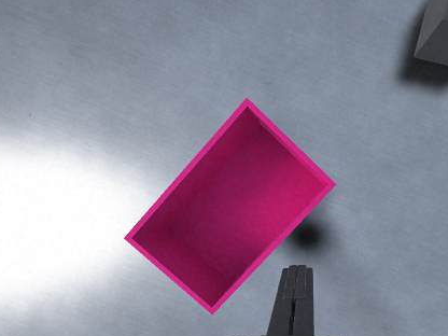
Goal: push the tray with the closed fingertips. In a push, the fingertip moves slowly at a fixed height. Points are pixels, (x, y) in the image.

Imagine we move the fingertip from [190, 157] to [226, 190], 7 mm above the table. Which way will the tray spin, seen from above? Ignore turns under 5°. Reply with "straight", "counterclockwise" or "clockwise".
straight
